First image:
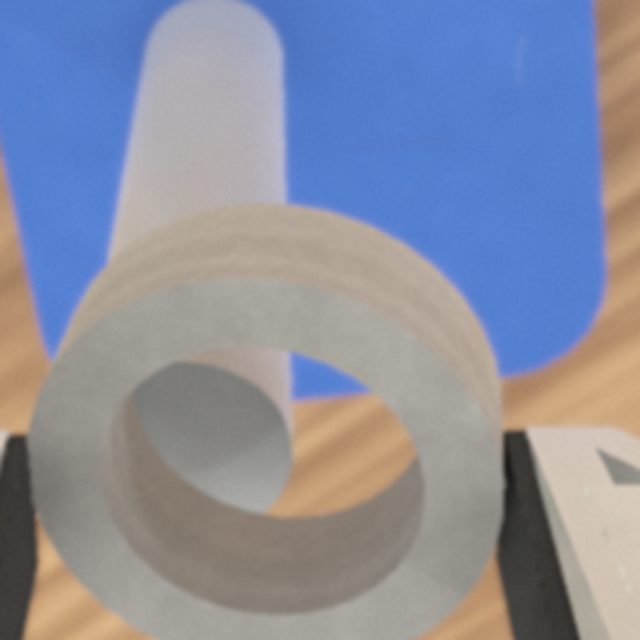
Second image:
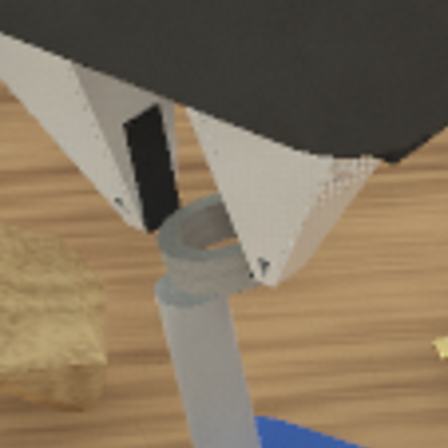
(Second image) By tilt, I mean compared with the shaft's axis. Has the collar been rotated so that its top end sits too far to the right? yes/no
no
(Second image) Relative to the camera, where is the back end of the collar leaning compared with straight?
Away from the camera
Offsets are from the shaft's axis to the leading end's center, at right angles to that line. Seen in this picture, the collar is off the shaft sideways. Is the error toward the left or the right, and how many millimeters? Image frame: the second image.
Toward the right, 9.3 mm
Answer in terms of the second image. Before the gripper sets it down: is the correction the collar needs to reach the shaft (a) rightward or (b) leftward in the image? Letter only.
b
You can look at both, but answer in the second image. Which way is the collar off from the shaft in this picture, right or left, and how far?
Right, 9.3 mm
